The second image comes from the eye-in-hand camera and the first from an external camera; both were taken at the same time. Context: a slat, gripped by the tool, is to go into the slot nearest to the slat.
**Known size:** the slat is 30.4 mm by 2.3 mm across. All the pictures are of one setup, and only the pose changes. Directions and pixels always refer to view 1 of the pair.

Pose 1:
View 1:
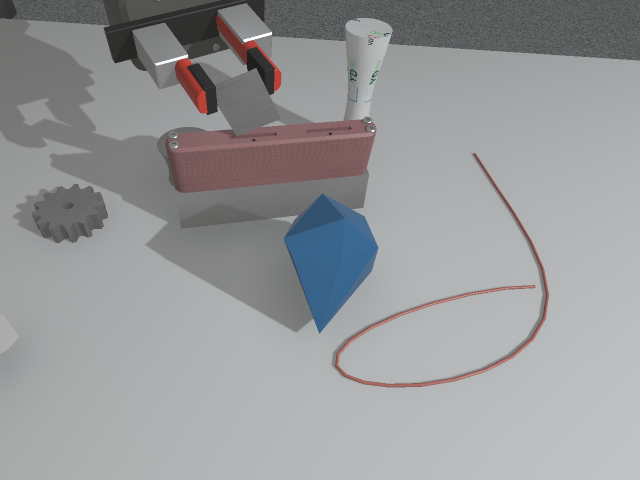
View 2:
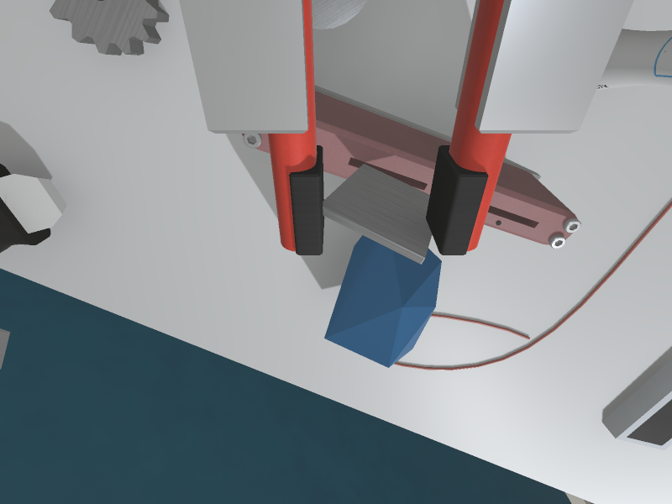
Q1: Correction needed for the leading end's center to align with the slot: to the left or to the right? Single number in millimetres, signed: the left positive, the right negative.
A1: 3.6
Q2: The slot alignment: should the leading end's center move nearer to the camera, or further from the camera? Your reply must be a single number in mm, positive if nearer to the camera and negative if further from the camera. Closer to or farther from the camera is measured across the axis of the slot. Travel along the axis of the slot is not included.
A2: 1.1
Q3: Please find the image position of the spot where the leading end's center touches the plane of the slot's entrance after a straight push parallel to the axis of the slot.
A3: (258, 134)
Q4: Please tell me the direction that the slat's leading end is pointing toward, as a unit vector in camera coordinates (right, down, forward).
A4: [0.26, 0.47, 0.84]

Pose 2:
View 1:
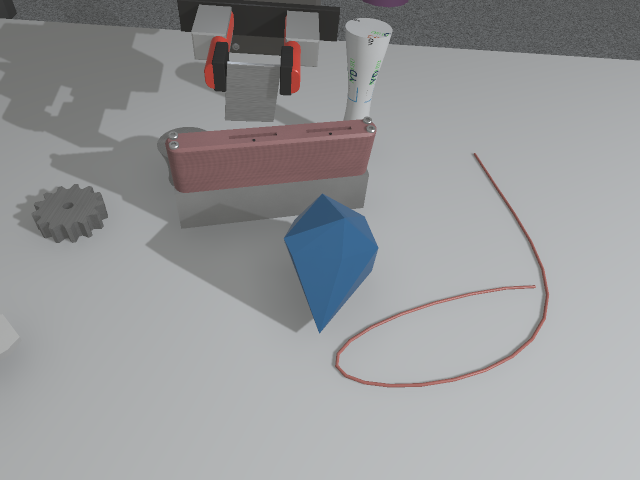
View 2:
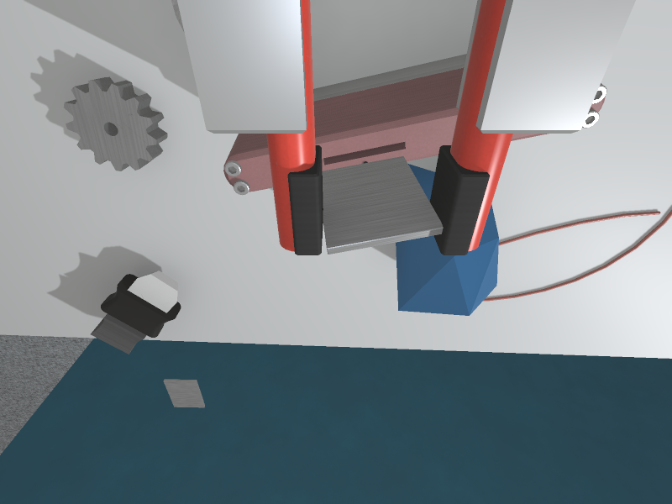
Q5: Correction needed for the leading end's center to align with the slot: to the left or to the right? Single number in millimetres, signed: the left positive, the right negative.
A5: -2.2
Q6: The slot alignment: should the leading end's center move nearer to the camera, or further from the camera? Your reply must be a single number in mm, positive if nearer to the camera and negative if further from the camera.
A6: 1.2
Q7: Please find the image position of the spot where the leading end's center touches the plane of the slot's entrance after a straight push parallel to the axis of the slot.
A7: (249, 134)
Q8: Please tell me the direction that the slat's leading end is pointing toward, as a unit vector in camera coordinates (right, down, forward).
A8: [-0.18, 0.58, 0.80]

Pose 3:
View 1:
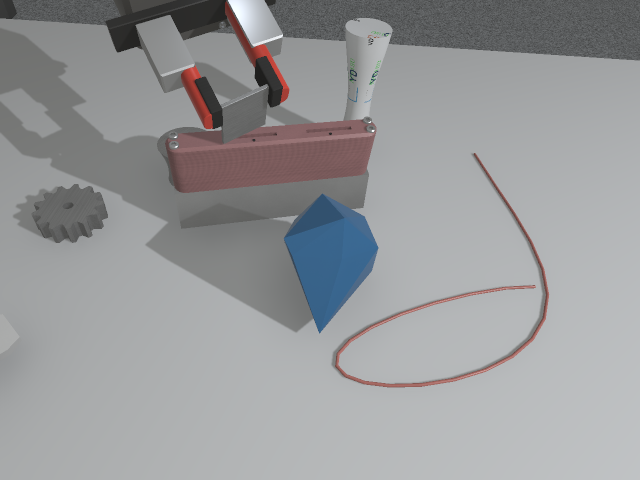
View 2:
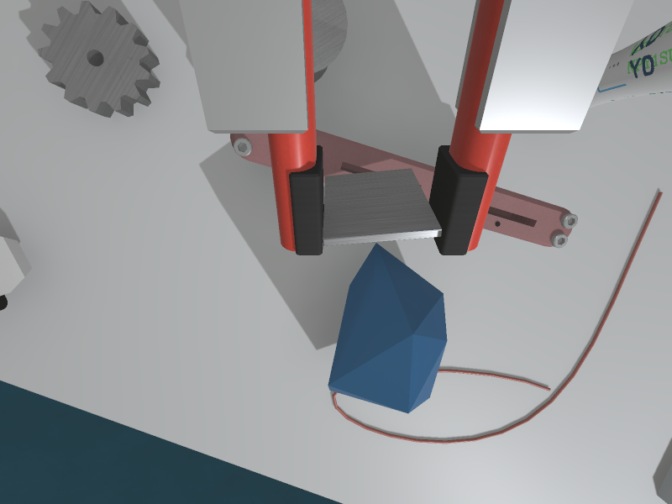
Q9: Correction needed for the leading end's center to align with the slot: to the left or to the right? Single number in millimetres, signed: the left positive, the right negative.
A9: -5.8
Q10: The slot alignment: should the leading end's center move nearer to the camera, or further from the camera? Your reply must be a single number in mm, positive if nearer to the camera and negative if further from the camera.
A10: -1.0
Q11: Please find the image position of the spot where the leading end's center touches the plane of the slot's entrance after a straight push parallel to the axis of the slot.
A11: (244, 136)
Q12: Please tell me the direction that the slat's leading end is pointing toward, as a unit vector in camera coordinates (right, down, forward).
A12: [-0.15, 0.31, 0.94]

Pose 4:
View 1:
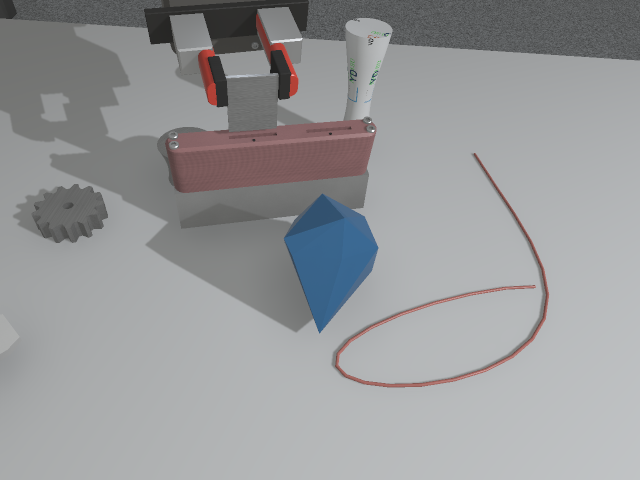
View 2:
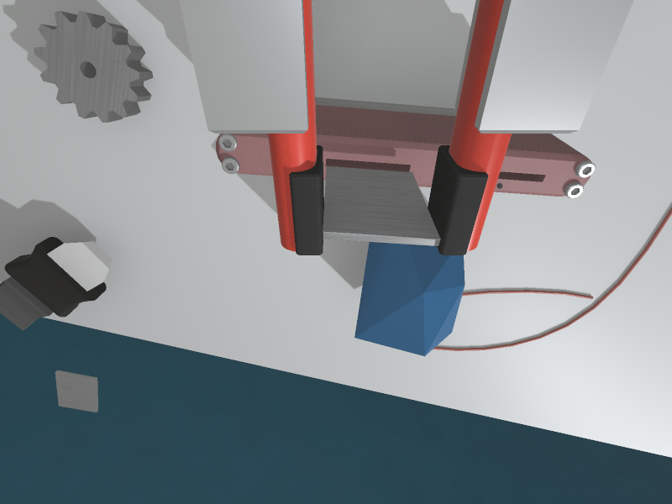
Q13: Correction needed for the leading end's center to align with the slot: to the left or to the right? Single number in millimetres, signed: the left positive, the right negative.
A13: 0.0
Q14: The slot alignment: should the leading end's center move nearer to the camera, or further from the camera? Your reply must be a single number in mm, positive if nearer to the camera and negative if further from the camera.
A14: 0.0
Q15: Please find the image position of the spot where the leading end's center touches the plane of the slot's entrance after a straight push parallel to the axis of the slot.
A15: (252, 135)
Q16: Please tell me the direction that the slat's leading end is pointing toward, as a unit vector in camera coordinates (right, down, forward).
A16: [-0.10, 0.56, 0.82]

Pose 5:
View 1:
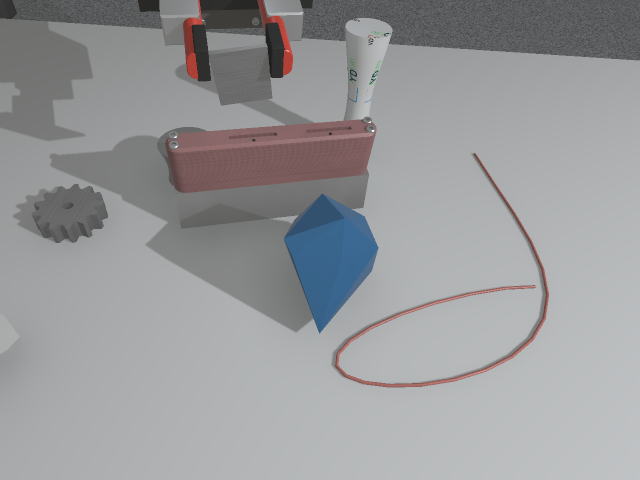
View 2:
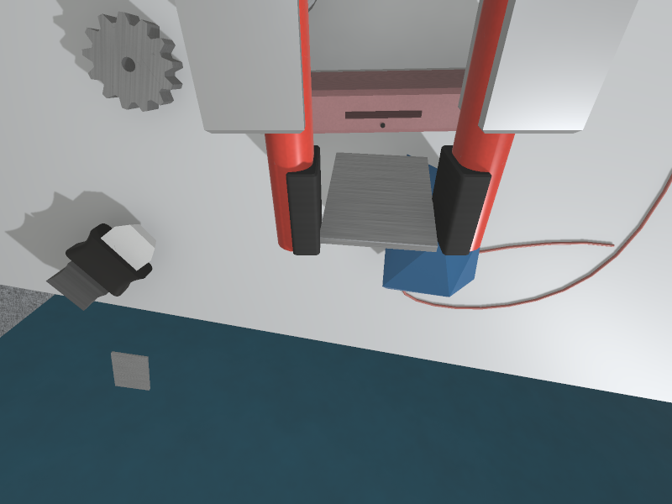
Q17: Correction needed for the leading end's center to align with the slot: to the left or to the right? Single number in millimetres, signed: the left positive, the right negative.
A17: -3.5
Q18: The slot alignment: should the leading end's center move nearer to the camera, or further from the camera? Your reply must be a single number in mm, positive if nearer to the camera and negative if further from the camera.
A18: -5.3
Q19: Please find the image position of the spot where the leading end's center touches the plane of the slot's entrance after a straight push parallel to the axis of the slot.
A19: (247, 141)
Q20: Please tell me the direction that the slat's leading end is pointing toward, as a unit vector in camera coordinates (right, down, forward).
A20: [-0.02, 0.39, 0.92]

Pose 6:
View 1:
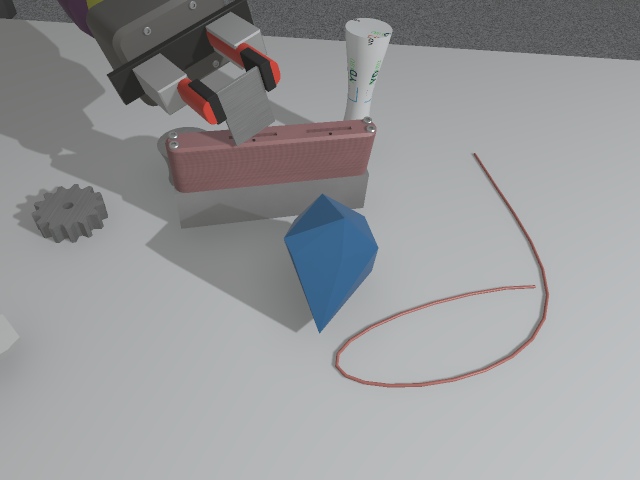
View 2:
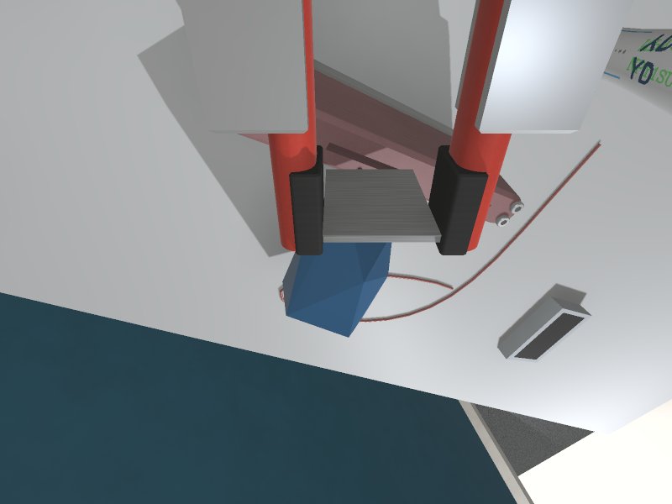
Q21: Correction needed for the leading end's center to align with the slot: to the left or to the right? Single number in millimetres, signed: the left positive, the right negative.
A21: 1.7
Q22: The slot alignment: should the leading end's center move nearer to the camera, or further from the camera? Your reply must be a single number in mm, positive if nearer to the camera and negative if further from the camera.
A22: -1.7
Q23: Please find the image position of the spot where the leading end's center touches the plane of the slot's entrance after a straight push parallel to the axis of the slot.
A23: (255, 137)
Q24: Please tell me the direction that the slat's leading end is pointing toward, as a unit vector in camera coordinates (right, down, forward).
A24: [0.17, 0.58, 0.80]
